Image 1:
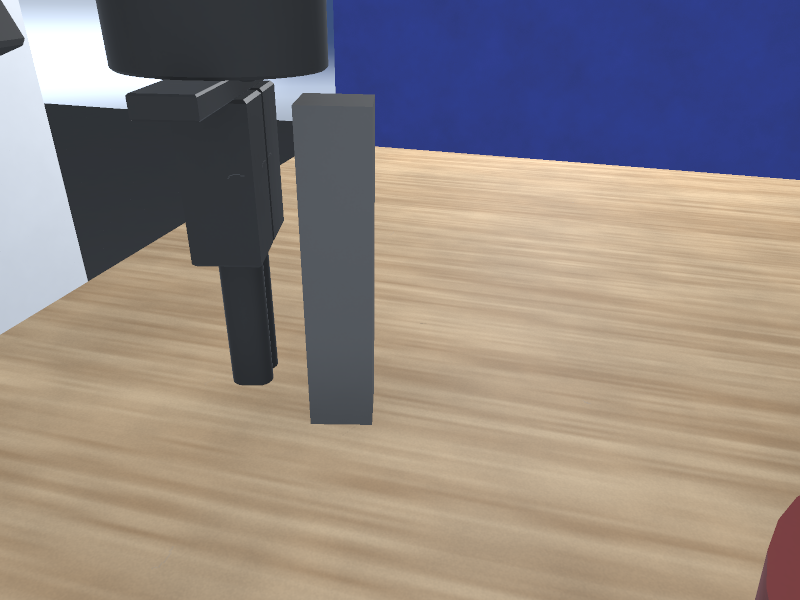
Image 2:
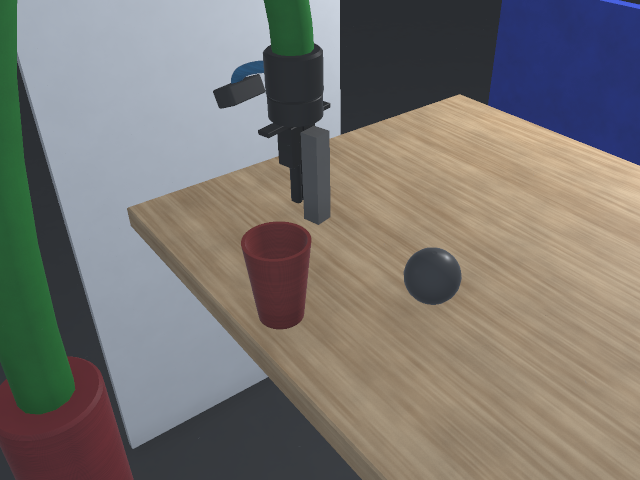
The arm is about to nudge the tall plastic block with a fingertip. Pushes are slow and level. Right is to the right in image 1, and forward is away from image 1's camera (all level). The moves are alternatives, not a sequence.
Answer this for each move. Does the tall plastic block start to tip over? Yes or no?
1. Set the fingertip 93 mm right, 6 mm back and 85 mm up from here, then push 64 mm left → Yes
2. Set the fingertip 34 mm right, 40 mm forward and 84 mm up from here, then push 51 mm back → Yes
